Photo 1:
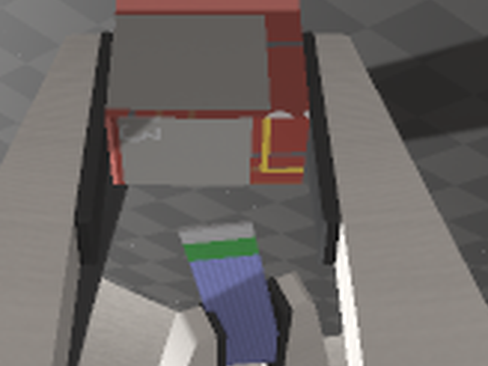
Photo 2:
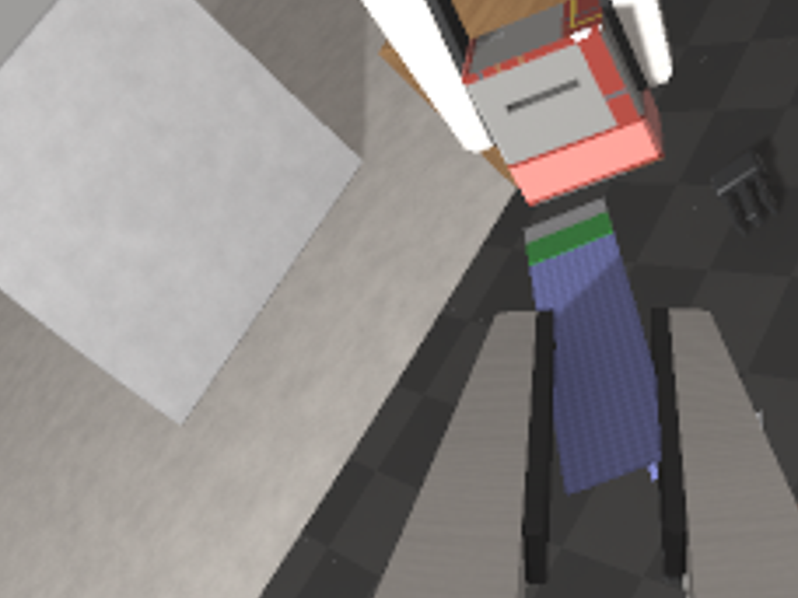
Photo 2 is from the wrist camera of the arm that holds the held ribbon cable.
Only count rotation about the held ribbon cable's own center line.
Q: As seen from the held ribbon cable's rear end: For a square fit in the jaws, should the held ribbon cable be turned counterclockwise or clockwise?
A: Clockwise

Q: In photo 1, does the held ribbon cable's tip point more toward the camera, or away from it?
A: Toward
